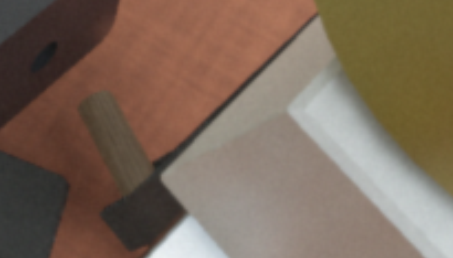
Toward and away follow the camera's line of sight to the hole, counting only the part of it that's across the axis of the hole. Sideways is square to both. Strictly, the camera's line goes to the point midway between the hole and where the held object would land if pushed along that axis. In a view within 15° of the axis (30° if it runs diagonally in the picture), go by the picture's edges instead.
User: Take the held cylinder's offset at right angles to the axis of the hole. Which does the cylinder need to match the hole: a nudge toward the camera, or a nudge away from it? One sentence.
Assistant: It needs a nudge toward the camera.
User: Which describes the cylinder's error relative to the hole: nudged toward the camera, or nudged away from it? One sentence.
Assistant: It's nudged away from the camera.
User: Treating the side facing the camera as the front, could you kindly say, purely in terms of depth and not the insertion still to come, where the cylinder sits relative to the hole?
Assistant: Behind it
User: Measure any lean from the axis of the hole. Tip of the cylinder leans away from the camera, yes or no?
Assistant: Yes
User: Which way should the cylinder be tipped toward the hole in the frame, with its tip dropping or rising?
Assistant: dropping
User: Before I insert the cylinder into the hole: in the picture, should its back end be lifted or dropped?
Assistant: Lifted
